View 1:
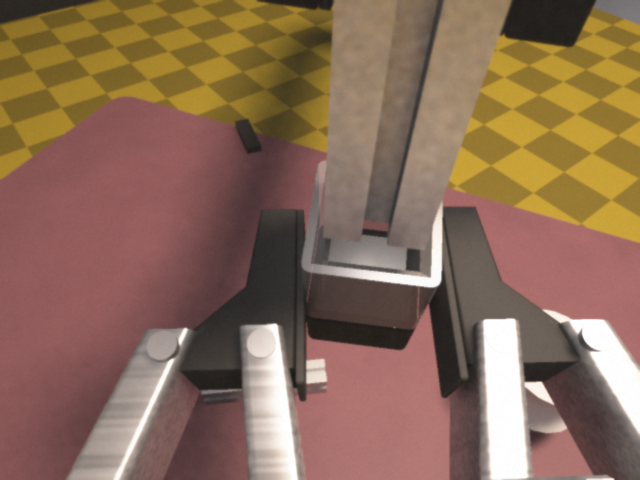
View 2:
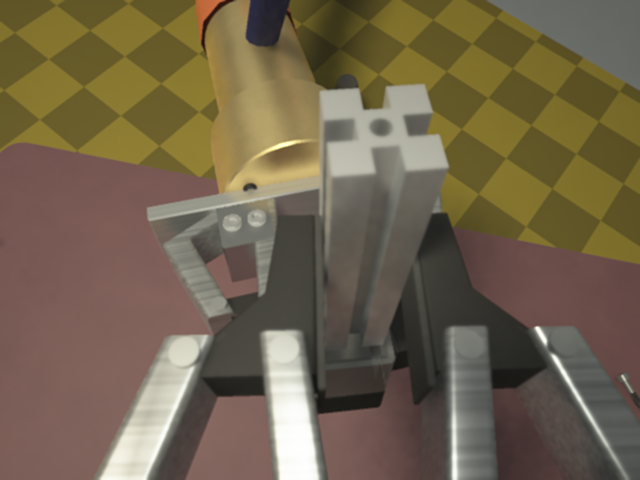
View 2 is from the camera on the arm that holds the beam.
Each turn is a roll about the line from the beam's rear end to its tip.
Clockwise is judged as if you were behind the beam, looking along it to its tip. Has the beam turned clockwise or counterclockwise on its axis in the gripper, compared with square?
Counterclockwise

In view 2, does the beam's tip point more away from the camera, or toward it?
Away

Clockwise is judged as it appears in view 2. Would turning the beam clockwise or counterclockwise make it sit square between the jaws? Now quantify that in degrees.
5° clockwise
